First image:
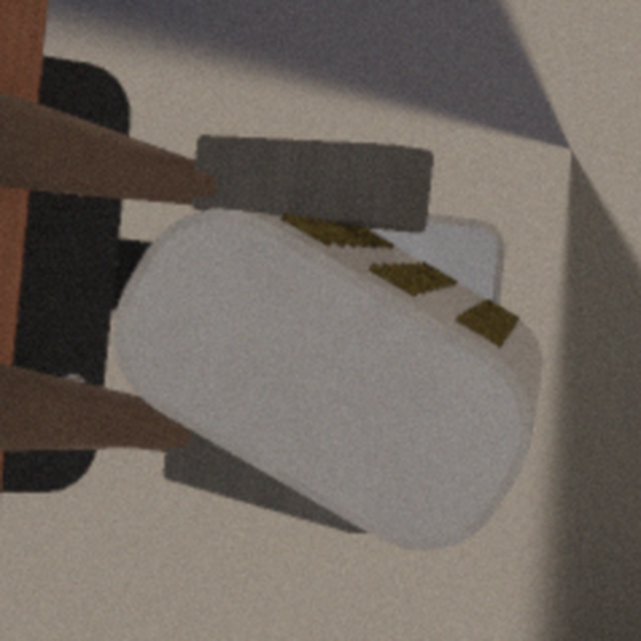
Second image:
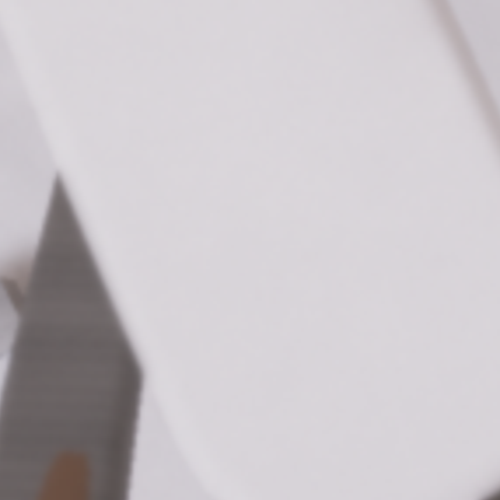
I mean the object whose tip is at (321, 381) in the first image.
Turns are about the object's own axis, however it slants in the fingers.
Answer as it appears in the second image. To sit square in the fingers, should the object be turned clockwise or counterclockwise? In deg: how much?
clockwise, 24 degrees
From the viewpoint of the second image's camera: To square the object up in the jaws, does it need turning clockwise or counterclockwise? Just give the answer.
clockwise
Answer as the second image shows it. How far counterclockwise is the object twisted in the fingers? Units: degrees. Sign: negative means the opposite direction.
24
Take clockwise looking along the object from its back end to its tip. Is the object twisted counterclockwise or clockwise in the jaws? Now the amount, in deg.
counterclockwise, 24 degrees
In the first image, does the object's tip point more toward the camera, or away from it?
toward
